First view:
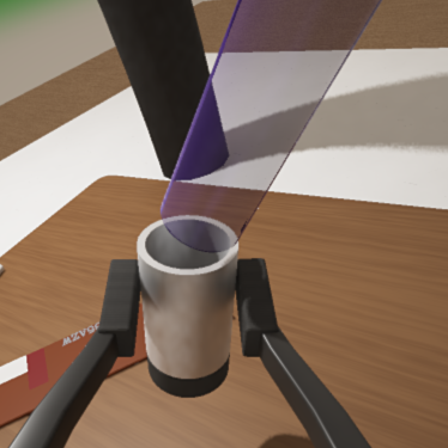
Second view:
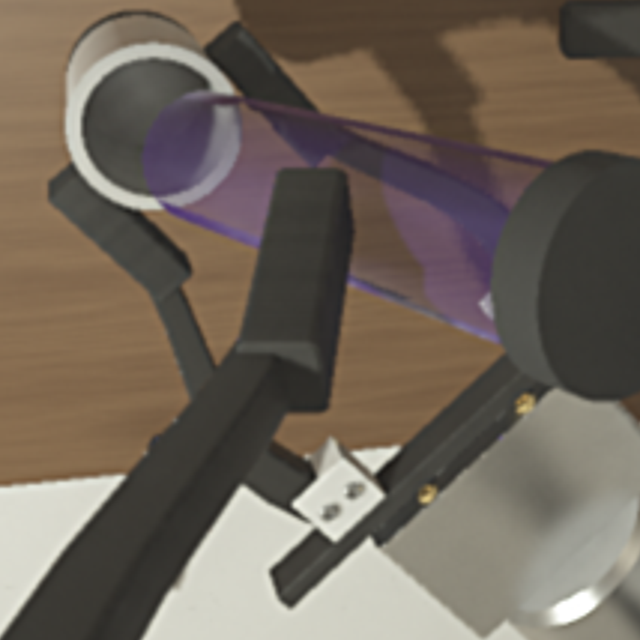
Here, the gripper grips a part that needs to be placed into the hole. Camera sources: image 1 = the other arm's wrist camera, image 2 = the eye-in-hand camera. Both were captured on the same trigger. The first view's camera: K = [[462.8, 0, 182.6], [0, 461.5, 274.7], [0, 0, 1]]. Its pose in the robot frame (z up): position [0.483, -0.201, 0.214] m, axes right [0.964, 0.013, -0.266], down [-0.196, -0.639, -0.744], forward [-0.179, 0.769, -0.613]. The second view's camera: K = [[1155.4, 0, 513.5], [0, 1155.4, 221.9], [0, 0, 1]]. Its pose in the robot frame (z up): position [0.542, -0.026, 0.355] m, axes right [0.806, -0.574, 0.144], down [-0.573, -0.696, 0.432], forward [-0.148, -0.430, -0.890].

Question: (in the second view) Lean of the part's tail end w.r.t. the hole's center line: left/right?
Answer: right
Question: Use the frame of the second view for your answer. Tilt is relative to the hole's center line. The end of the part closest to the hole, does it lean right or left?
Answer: It leans left.
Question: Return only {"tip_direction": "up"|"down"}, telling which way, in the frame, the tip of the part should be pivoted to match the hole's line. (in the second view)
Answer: {"tip_direction": "up"}
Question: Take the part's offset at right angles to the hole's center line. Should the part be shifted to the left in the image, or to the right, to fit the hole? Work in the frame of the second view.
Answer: It should be shifted to the left.
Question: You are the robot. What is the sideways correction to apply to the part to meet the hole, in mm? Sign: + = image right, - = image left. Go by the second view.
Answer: -7.8 mm
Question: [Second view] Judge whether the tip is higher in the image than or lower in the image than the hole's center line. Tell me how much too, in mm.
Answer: 3.5 mm lower
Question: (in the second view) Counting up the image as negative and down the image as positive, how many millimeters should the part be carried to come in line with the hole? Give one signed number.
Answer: -3.5 mm
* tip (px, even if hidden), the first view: (200, 221)
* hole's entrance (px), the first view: (187, 242)
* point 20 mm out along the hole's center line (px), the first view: (187, 190)
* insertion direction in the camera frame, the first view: [0.01, 0.77, 0.64]
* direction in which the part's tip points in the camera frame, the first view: [-0.30, 0.59, 0.75]
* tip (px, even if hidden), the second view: (203, 156)
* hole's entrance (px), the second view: (156, 128)
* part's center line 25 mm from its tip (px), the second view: (267, 175)
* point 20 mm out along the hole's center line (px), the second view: (163, 149)
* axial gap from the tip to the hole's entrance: 13.3 mm
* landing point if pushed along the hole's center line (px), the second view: (197, 142)
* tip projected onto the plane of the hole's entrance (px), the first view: (199, 255)
